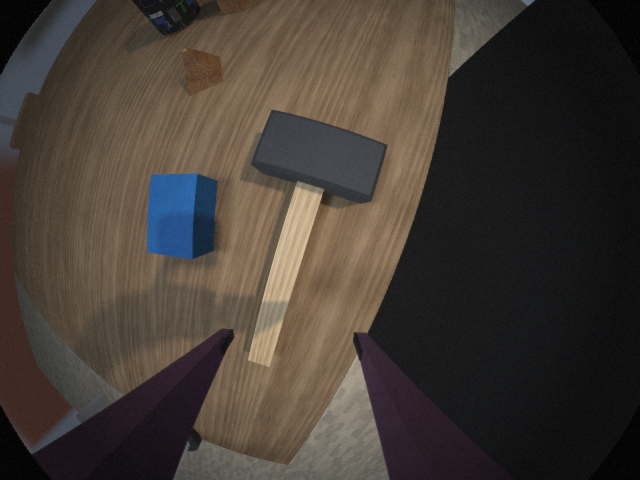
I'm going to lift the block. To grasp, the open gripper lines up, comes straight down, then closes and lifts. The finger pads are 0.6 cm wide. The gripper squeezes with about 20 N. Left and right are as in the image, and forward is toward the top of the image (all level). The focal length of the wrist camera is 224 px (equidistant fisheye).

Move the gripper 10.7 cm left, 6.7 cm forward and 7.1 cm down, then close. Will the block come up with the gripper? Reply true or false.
true

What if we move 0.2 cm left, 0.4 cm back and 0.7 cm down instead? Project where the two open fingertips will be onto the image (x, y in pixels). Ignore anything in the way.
(236, 332) and (347, 335)

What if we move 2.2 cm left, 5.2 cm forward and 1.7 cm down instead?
(201, 234) and (310, 235)
